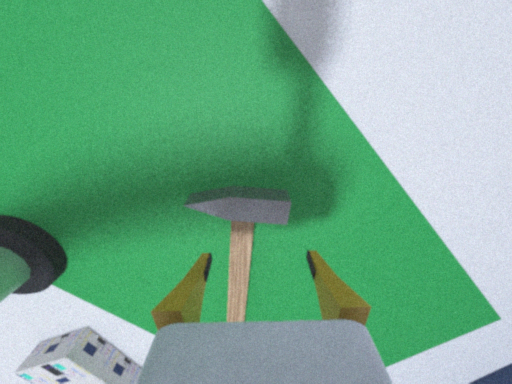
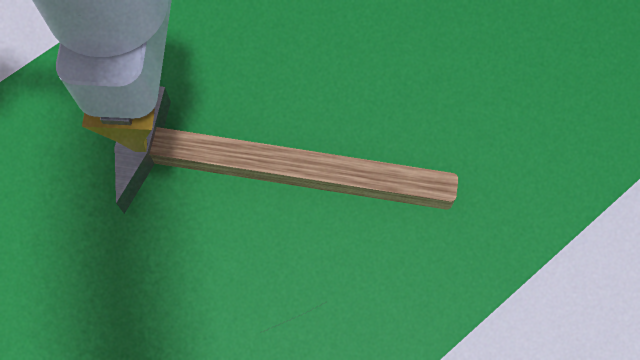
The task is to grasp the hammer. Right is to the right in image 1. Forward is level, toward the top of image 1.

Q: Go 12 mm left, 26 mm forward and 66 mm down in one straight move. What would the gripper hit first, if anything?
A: The hammer
